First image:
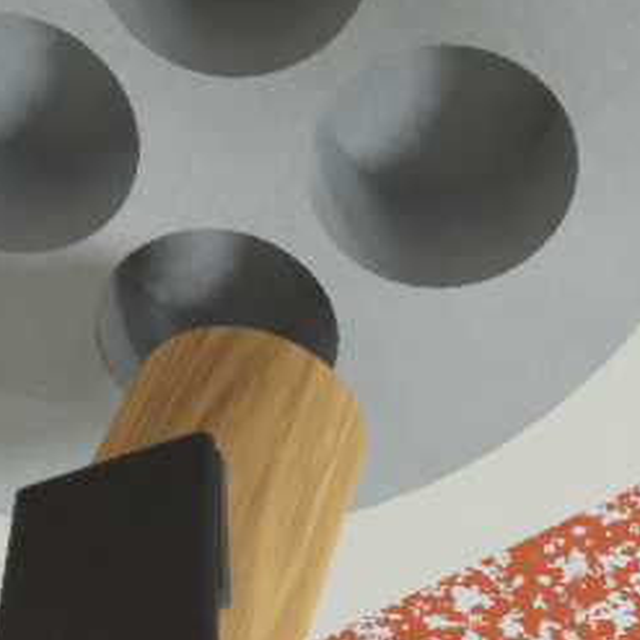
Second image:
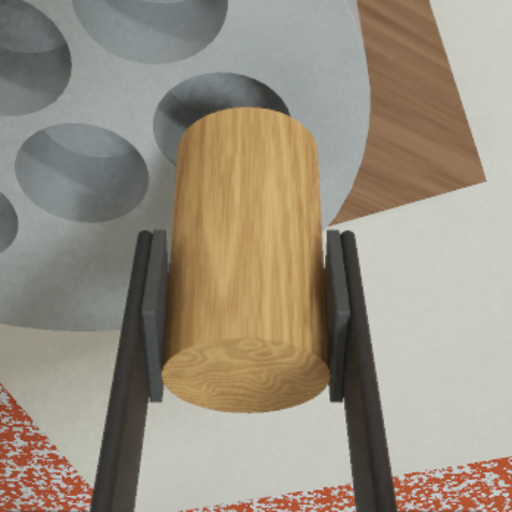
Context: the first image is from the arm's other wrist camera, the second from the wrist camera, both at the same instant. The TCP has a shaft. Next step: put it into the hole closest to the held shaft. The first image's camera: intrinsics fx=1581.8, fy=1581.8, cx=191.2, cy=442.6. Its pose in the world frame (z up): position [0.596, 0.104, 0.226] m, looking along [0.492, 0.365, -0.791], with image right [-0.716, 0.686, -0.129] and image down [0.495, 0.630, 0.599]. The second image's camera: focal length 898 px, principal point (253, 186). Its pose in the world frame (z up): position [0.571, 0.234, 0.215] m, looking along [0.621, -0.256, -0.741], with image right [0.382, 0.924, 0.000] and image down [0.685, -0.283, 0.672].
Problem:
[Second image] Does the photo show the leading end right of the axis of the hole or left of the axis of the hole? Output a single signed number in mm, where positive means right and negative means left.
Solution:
6.0
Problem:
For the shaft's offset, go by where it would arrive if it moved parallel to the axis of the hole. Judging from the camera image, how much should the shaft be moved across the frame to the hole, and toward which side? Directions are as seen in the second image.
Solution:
6.0 mm toward the left
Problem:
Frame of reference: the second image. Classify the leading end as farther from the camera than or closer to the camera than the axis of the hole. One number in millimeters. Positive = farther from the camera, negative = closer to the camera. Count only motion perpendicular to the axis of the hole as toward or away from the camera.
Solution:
-4.0
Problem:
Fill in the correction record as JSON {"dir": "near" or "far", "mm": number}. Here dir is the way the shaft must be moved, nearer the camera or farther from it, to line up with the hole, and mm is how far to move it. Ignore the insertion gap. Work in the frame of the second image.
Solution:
{"dir": "far", "mm": 4.0}
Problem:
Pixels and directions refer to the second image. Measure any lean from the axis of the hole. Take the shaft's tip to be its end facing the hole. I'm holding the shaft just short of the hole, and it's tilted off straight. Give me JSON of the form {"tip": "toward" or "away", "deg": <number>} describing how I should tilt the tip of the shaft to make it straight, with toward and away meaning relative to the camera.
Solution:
{"tip": "away", "deg": 9.8}
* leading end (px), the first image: (246, 426)
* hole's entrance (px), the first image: (215, 336)
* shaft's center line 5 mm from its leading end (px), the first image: (236, 450)
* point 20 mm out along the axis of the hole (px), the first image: (197, 422)
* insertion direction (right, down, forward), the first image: [0.13, -0.60, 0.79]
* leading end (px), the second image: (247, 155)
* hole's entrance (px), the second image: (222, 129)
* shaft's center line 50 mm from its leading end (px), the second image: (246, 353)
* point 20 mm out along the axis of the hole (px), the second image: (220, 185)
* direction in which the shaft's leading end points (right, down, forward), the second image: [0.00, -0.79, 0.62]
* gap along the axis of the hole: 14.1 mm
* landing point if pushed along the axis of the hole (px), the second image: (247, 117)
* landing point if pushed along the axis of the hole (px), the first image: (257, 365)
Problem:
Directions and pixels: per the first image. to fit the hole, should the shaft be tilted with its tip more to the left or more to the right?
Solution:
left
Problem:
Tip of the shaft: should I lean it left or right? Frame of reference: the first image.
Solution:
Left.
